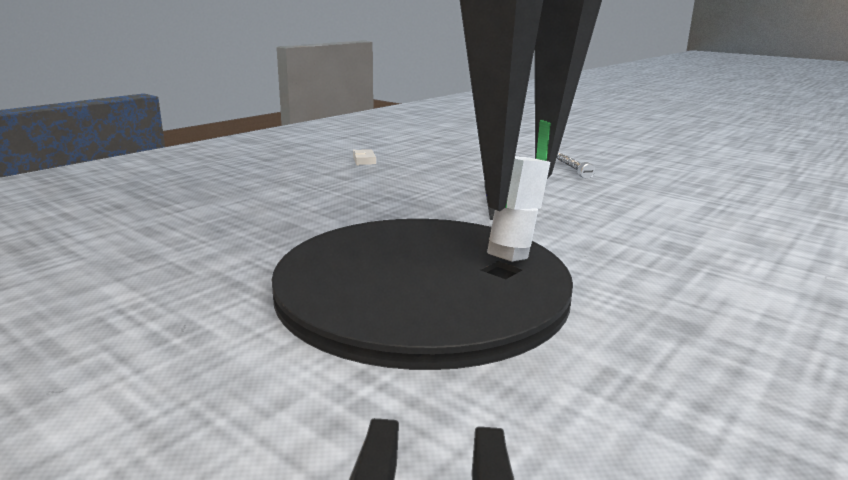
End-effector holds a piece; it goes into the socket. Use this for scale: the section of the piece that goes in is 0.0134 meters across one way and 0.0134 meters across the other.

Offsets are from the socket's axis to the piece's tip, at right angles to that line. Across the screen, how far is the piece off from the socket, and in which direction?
2.1 mm to the right
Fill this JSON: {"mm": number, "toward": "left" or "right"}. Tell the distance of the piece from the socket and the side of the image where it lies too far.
{"mm": 2.1, "toward": "right"}
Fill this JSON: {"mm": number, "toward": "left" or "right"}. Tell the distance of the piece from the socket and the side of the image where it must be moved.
{"mm": 2.1, "toward": "left"}
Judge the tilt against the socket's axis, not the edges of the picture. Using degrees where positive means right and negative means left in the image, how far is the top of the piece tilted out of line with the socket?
7°
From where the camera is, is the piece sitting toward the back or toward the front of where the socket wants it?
back
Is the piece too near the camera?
No
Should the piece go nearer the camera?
Yes
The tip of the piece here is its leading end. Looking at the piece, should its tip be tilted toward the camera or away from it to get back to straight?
away
